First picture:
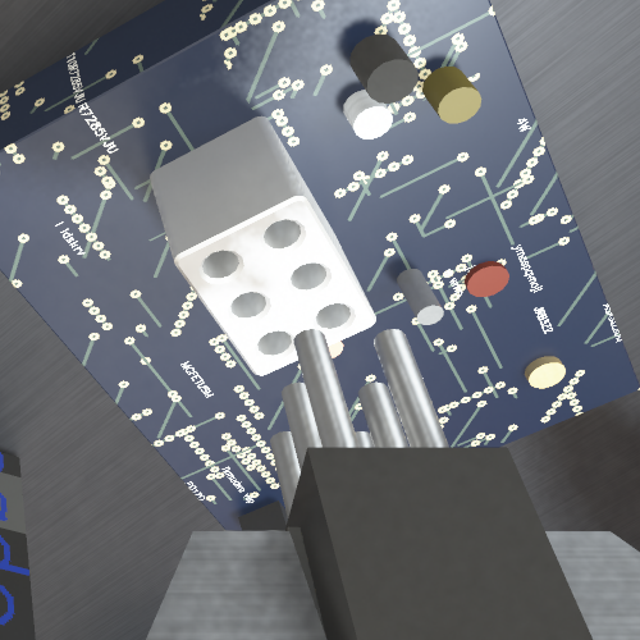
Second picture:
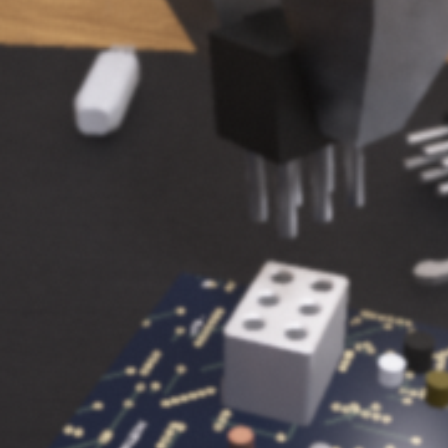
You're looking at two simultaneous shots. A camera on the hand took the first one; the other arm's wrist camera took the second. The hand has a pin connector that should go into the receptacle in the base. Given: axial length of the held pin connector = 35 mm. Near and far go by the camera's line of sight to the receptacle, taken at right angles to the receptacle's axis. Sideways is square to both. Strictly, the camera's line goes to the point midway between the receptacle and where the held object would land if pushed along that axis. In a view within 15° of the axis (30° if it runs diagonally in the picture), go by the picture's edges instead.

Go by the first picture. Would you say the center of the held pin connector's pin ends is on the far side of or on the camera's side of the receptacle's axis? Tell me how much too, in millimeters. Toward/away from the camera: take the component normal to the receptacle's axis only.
Camera's side, 3.1 mm
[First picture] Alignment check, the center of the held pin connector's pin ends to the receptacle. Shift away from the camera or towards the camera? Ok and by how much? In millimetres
Away, 3.1 mm
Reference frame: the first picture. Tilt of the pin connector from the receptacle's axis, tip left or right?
Right
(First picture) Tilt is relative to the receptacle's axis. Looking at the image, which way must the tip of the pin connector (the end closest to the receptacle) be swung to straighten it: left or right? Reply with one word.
left
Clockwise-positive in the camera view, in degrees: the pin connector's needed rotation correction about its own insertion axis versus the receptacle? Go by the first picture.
-31.7°
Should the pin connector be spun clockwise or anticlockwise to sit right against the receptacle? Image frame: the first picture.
anticlockwise
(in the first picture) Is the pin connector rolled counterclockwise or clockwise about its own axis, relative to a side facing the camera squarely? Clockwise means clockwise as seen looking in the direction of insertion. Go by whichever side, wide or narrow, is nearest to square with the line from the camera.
Clockwise
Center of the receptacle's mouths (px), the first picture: [279, 293]
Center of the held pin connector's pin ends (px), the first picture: [334, 392]
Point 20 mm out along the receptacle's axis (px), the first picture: [331, 423]
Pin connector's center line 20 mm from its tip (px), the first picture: [388, 569]
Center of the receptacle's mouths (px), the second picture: [288, 303]
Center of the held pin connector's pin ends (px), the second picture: [307, 210]
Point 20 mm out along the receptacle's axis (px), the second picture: [292, 210]
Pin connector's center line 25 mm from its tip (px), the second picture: [301, 80]
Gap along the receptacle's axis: 18.9 mm
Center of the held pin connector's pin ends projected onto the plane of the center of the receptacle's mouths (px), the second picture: [302, 297]
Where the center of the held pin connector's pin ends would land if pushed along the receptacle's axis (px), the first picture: [284, 271]
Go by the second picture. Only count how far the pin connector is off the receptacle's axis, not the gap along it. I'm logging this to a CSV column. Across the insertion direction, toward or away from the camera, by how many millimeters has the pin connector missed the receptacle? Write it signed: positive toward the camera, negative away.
-2.2
